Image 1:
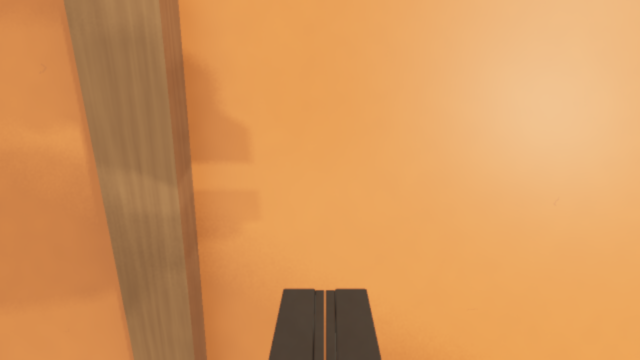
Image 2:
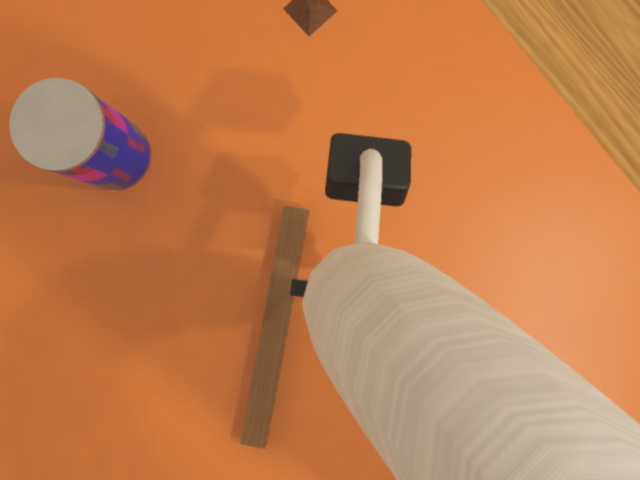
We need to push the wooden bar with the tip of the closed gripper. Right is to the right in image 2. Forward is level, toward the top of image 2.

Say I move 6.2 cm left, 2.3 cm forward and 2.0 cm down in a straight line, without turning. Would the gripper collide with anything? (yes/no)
no
